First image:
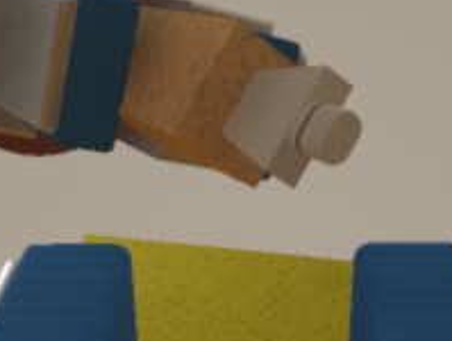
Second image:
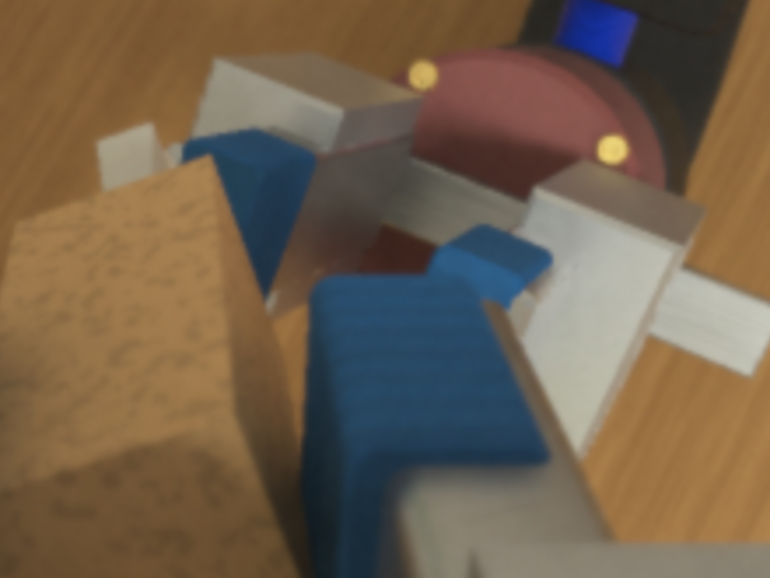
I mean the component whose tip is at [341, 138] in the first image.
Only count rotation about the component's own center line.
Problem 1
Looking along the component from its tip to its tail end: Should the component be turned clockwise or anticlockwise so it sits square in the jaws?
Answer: anticlockwise
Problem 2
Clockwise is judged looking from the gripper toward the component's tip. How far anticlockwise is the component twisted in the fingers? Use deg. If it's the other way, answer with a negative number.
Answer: 20
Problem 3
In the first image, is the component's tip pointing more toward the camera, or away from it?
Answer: toward
